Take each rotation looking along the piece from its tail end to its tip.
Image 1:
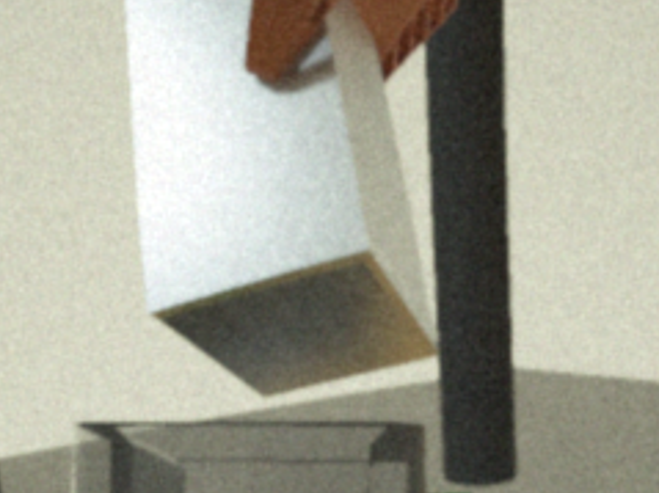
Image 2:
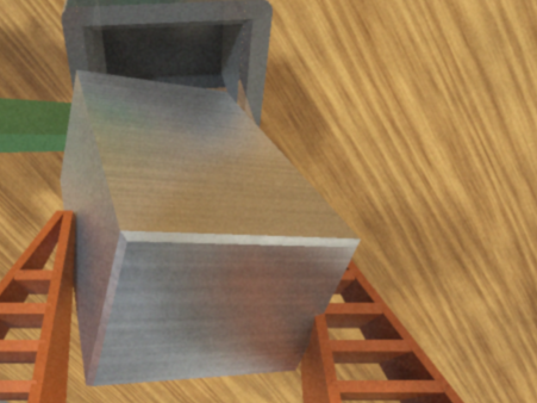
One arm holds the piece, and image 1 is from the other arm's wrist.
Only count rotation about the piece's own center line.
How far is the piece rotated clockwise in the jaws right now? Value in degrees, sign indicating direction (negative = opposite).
14
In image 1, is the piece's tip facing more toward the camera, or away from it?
toward
